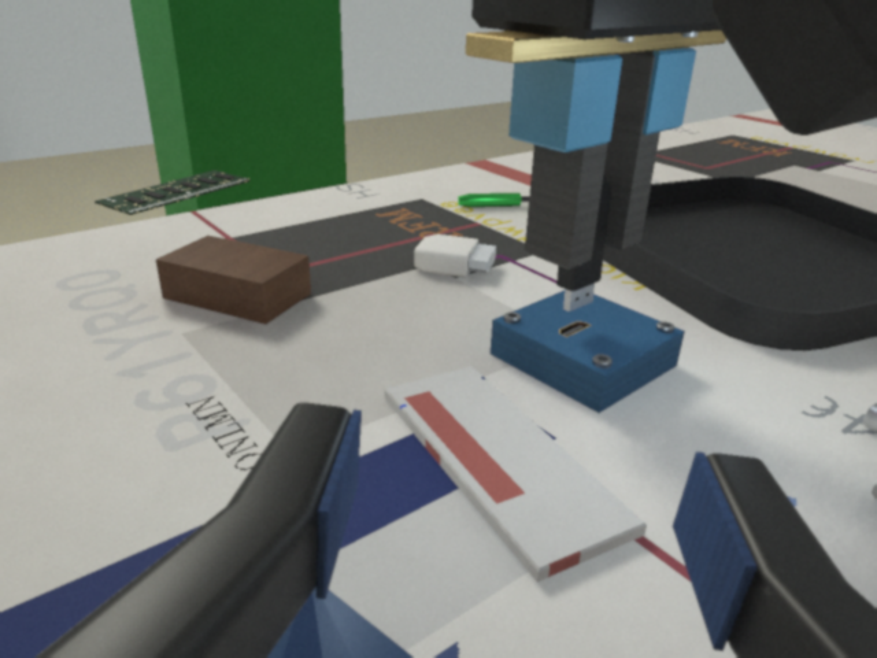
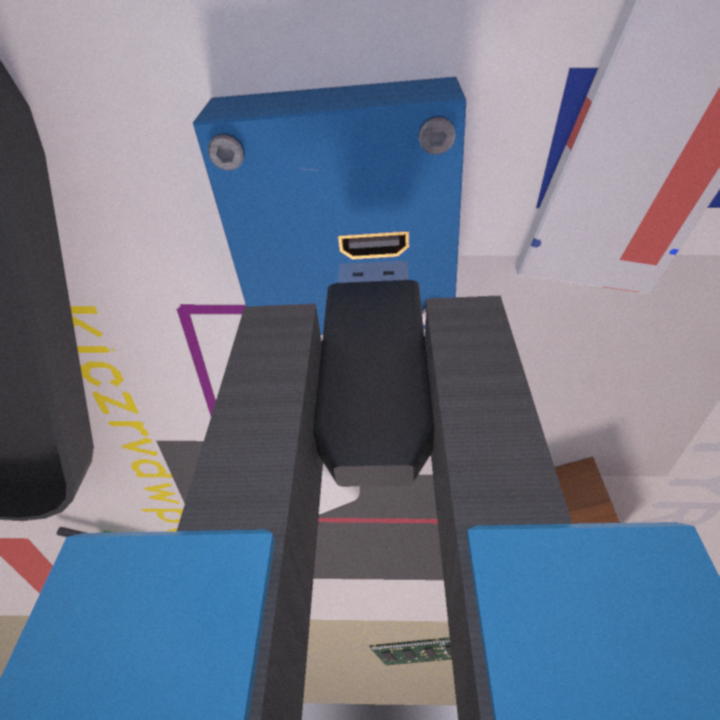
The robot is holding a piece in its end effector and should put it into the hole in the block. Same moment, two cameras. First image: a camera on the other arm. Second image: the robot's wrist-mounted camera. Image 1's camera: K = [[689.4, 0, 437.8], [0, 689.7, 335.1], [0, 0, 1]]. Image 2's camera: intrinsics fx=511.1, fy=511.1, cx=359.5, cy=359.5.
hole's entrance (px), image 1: [573, 328]
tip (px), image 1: [576, 305]
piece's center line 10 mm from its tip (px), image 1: [579, 280]
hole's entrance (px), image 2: [374, 245]
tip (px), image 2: [373, 270]
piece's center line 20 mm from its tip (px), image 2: [373, 335]
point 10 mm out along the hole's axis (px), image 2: [374, 270]
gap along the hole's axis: 9.9 mm
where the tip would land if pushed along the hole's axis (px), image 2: [373, 246]
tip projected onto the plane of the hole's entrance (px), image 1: [573, 328]

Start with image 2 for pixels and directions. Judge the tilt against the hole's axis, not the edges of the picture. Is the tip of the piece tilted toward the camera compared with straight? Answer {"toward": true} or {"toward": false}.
{"toward": true}

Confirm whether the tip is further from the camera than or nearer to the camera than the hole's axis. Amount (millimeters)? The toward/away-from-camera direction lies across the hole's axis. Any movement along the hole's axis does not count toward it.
0.1 mm further
